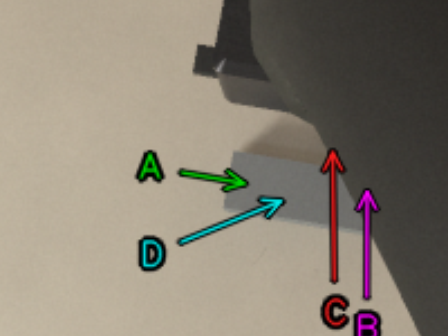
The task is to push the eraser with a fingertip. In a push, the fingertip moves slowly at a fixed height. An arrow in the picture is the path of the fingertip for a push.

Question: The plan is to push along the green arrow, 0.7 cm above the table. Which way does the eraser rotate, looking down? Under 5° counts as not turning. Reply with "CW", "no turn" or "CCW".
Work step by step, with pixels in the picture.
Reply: The push goes from (181, 172) to (243, 183).
In the picture, it goes mostly right.
The center of mass is at (300, 193).
The push's line passes through the center of mass.
Pushing right, through the center of mass, slides it with almost no turn.
Answer: no turn
